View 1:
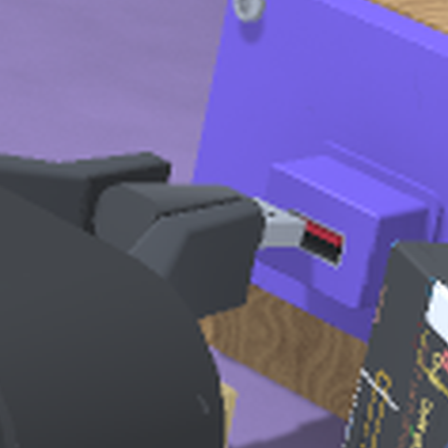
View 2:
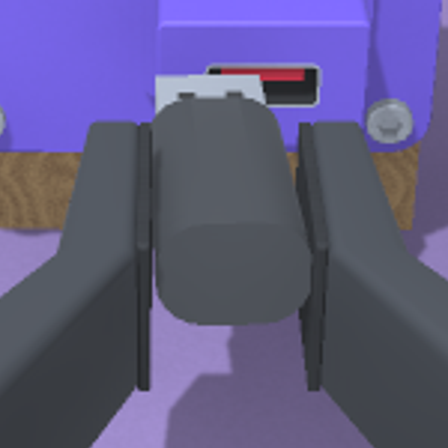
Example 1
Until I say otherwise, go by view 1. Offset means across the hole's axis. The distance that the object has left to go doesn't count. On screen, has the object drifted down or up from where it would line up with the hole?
Up
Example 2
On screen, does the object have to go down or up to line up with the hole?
Down
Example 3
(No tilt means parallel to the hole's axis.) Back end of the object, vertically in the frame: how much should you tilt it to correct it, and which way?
7°, down
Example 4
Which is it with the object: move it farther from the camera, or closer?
Move it closer to the camera, 5.4 mm.
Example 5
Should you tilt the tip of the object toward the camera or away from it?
toward
